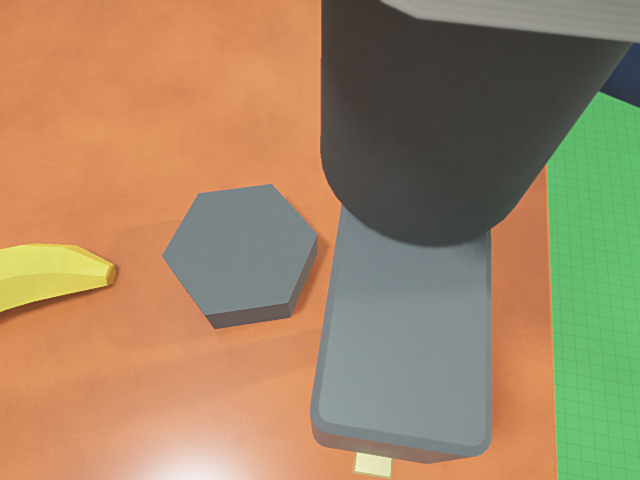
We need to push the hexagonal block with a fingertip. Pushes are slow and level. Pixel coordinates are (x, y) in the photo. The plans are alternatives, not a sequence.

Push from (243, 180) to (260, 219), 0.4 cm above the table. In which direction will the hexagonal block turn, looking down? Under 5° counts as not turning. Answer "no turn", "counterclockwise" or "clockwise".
clockwise

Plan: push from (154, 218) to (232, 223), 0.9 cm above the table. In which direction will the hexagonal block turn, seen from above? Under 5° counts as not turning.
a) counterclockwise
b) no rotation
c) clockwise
c

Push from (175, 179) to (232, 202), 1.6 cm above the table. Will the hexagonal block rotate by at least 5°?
Yes
